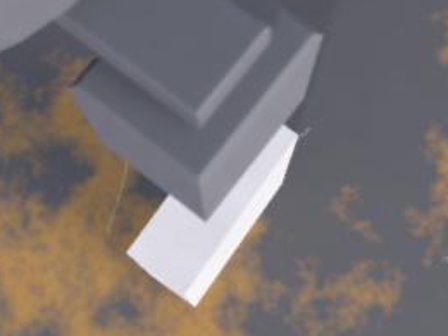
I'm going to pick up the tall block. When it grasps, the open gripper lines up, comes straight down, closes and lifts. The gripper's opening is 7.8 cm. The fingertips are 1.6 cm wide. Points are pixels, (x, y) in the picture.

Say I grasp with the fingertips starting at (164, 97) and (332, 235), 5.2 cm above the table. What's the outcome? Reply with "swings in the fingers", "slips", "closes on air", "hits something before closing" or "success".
success
